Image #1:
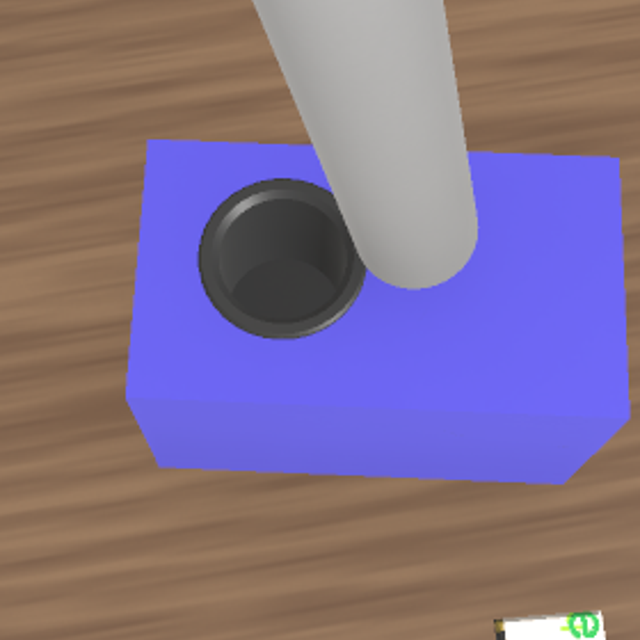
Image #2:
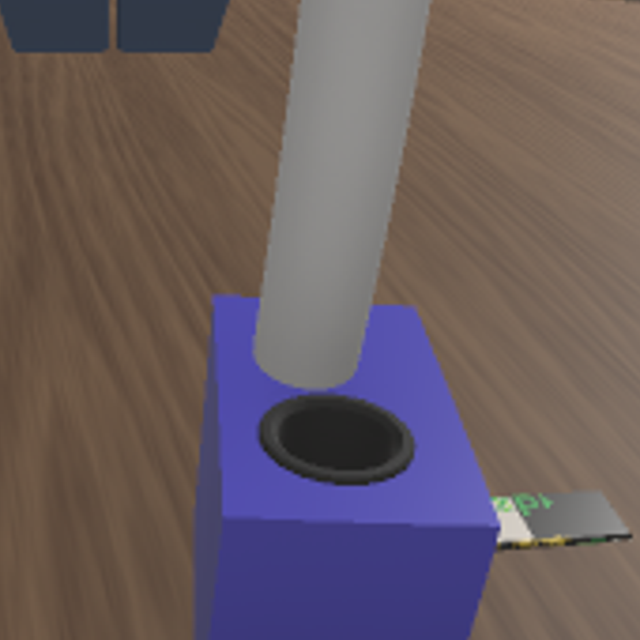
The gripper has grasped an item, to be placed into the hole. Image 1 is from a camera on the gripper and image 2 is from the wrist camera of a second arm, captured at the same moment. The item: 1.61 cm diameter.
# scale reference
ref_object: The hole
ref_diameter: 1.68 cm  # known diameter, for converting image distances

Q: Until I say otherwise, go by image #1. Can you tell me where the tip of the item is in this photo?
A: (415, 229)

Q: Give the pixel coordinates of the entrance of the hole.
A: (282, 255)

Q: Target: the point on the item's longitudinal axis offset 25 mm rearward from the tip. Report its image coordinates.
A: (394, 153)

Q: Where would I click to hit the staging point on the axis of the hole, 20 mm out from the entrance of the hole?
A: (280, 197)

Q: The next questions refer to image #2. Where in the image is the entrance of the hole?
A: (337, 432)

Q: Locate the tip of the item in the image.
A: (305, 354)

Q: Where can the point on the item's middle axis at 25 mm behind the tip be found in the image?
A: (331, 213)

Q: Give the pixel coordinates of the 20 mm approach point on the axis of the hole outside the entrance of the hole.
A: (357, 303)

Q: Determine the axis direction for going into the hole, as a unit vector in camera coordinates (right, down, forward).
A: [-0.03, 0.90, 0.44]

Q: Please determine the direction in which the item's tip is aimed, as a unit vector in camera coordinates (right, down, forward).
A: [-0.04, 0.81, 0.59]

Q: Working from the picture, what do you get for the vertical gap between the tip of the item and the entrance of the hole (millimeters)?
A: 2.8 mm

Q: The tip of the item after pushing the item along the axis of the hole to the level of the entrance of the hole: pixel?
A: (303, 371)

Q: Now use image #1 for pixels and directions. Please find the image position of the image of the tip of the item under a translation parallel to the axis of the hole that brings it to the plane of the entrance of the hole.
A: (413, 237)

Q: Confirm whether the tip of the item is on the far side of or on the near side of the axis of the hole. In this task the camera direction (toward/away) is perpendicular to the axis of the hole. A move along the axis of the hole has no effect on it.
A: far side

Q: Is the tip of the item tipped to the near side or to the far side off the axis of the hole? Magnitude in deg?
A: far side, 2°

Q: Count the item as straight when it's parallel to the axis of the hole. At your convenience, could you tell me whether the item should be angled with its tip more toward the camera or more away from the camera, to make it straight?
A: Toward

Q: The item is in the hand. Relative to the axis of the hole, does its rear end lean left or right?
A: left

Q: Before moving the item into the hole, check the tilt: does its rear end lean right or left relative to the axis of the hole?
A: left
